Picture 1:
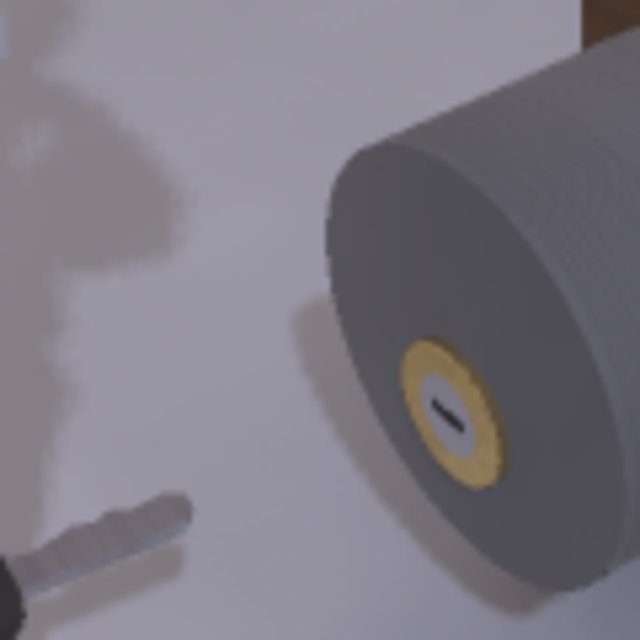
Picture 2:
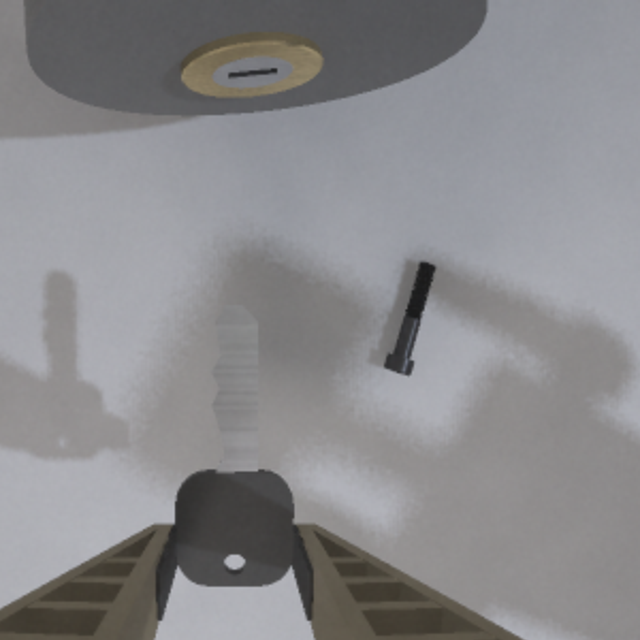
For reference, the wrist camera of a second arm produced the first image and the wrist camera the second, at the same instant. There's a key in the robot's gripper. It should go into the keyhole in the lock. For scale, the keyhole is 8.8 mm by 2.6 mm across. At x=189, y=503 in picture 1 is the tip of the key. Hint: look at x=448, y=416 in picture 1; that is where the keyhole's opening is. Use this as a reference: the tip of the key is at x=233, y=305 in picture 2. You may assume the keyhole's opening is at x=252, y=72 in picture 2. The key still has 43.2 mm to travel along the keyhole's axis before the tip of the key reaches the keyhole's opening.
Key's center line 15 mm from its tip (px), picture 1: x=100, y=539
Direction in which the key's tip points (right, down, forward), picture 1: [0.88, -0.31, 0.35]
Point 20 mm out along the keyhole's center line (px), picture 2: x=266, y=173
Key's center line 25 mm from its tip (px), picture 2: x=234, y=445
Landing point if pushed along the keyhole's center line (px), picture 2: x=204, y=78
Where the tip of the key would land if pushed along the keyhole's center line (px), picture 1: x=415, y=387

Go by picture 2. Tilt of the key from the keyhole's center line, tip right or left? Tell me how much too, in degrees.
6.5 degrees right

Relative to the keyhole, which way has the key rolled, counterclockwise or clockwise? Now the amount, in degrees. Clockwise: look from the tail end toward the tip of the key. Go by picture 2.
1.6 degrees clockwise

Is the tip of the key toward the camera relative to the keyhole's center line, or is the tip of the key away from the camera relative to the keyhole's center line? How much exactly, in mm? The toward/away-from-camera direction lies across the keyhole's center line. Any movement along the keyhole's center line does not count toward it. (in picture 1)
5.8 mm away

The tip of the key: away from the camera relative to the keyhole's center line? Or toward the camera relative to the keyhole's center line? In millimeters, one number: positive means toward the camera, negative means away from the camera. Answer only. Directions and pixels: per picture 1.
-5.8
